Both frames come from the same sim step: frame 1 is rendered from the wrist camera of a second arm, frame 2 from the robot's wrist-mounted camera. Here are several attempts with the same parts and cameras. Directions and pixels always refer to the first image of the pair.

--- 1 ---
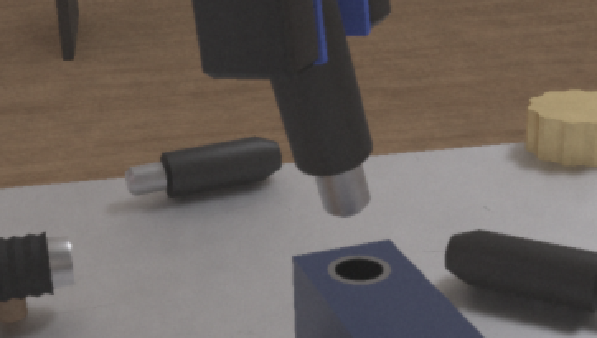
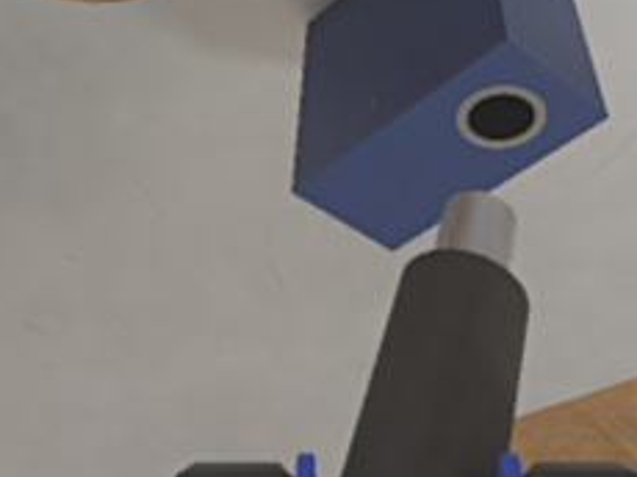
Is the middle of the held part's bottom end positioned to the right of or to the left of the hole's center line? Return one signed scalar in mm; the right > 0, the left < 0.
-2.1
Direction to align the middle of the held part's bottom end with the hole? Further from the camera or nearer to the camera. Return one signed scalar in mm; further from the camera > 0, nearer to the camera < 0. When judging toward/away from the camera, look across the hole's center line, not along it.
4.1
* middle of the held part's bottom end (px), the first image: (348,206)
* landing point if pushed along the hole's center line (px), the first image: (349,278)

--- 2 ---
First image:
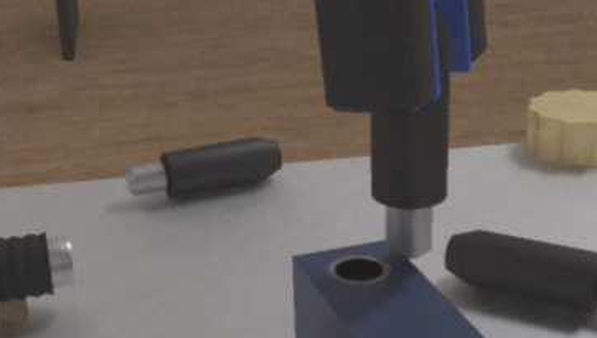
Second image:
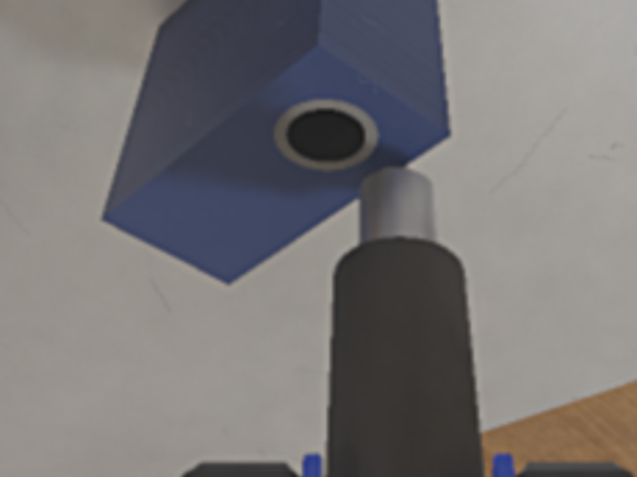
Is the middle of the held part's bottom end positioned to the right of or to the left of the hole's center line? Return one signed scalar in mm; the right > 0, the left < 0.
10.6
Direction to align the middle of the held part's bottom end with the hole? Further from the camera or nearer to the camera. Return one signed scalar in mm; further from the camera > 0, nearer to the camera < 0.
-5.6
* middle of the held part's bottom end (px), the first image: (408,251)
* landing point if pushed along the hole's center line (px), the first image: (408,258)

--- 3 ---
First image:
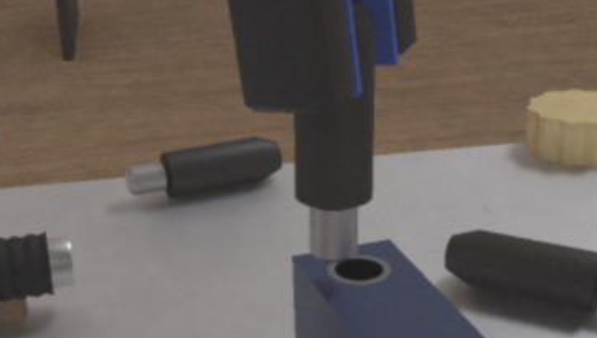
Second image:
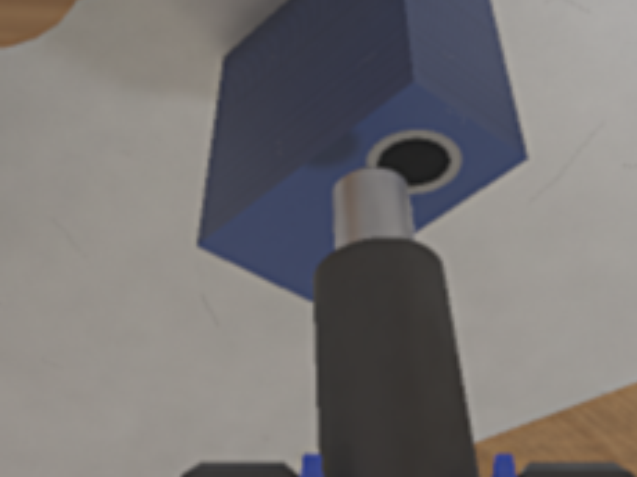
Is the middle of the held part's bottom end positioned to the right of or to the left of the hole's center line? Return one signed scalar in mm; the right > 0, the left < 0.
-5.4
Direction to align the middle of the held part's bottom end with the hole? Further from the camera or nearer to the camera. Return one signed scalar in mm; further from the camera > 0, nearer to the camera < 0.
4.7
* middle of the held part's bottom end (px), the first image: (333,255)
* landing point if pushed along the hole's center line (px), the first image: (333,279)

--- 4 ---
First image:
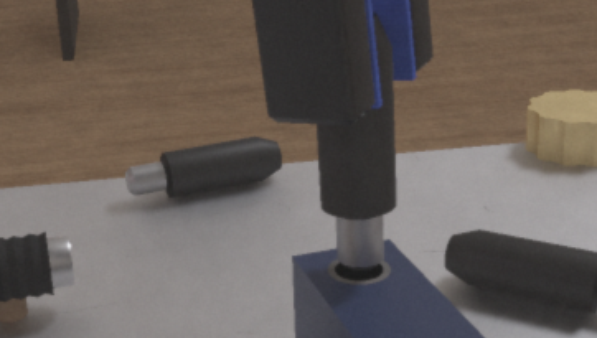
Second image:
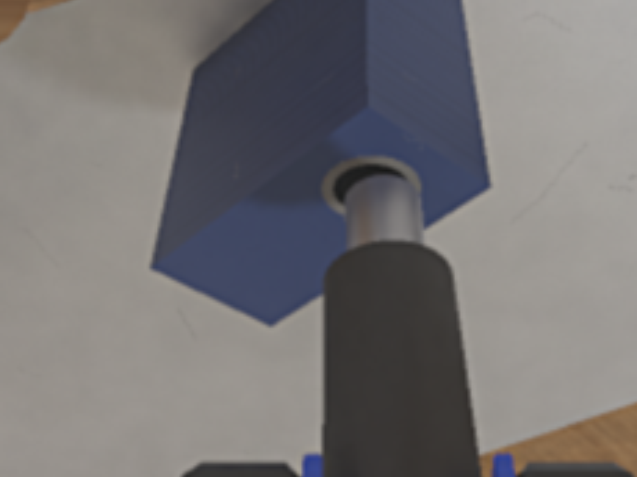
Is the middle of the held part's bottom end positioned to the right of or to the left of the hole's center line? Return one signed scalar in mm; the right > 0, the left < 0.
0.4
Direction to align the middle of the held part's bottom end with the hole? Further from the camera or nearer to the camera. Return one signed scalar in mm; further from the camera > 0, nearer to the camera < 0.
-1.4
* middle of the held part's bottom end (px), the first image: (361,263)
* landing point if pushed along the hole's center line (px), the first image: (361,266)
